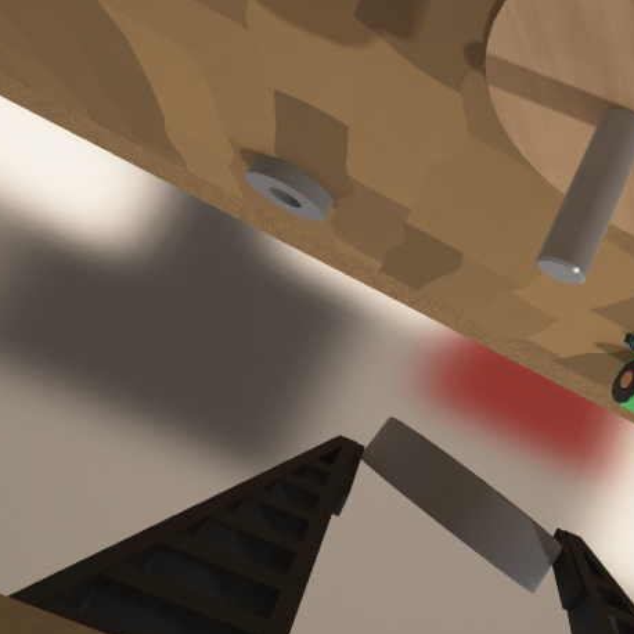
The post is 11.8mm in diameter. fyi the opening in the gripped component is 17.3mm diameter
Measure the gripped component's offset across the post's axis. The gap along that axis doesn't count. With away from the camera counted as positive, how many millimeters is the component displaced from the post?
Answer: -3.7 mm

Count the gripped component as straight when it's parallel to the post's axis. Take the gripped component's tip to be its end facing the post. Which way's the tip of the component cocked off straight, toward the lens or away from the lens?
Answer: Away

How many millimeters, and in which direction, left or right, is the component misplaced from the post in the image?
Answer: 1.1 mm, right

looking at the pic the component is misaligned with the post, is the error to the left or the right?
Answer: to the right

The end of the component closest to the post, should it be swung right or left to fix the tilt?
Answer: It should be swung left.

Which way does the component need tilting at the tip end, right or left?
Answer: Left
